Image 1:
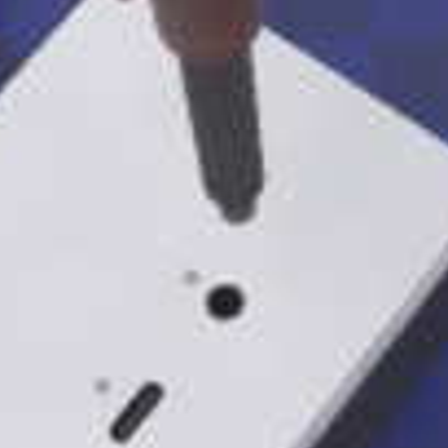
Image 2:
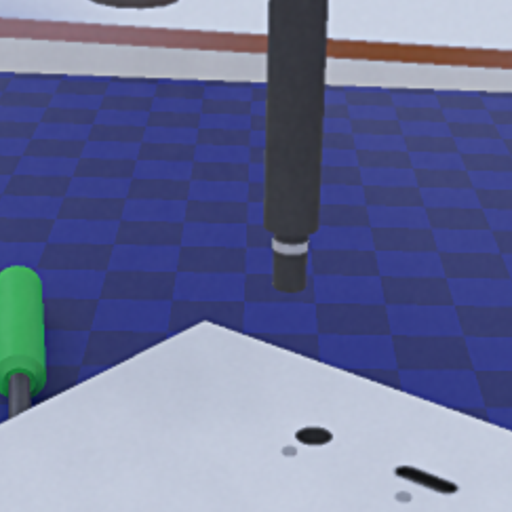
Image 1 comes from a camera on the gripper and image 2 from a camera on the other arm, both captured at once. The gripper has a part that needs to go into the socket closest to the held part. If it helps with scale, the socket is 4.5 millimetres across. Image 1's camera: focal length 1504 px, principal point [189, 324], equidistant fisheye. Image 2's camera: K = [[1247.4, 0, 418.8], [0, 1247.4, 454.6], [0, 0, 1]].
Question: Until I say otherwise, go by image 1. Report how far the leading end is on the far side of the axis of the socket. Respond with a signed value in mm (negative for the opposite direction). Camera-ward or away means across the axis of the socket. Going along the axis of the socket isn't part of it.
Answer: 2.8
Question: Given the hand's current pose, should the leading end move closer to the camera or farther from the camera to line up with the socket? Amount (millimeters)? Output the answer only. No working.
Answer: 2.8 mm closer
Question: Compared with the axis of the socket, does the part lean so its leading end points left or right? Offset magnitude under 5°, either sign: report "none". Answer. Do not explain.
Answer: none
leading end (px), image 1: [237, 208]
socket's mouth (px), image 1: [225, 302]
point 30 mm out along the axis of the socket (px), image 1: [201, 199]
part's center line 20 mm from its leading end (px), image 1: [226, 128]
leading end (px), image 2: [289, 286]
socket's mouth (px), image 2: [313, 436]
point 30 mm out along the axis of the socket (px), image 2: [320, 218]
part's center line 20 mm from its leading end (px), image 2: [294, 127]
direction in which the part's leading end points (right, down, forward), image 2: [-0.08, 0.86, 0.50]
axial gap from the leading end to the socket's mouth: 19.9 mm
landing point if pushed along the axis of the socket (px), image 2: [287, 424]
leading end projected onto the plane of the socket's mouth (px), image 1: [249, 274]
